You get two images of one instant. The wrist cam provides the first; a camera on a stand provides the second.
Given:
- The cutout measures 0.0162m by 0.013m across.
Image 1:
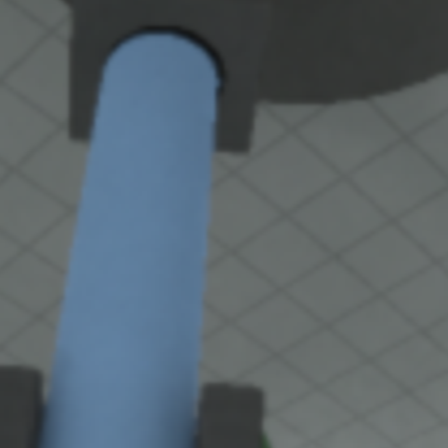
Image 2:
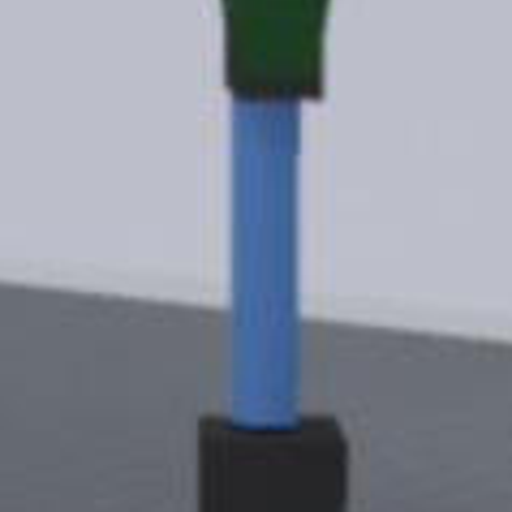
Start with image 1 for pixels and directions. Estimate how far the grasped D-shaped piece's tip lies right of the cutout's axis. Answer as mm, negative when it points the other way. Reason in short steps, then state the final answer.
Tip at [160, 79], cutout at [164, 75]
Gap along the axis ≈ 1.1 mm
Pushed straight in, it lands at [161, 74]
Its miss has a component of 3.9 px left
Scale that way ≈ 7.55 px/mm
Offset = 3.9 / 7.55 = 0.5 mm
Final answer: -0.5
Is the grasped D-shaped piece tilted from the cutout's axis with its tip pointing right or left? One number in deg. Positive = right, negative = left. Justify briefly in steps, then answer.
Tip at [160, 79]
50 mm back along its center line: [126, 366]
If it were straight, that would be at [124, 365]
The difference has a component of 1.6 px right
At about 9.78 px/mm, that's 1.6 / 9.78 = 0.2 mm
Its back end leans asin(0.2 / 50) = 0° that way
Final answer: 0
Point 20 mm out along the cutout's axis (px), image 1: [152, 169]
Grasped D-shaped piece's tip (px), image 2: [271, 420]
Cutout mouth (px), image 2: [271, 426]
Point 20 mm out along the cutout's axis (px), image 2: [271, 315]
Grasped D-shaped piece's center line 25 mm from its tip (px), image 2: [272, 281]
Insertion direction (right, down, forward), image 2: [-0.02, 0.94, 0.33]
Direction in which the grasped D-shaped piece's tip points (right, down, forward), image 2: [-0.02, 0.95, 0.33]
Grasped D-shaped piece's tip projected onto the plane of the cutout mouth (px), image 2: [271, 426]
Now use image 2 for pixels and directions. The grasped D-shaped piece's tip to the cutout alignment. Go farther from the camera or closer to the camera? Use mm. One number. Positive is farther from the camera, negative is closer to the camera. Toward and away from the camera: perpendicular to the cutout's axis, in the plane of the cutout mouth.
0.5
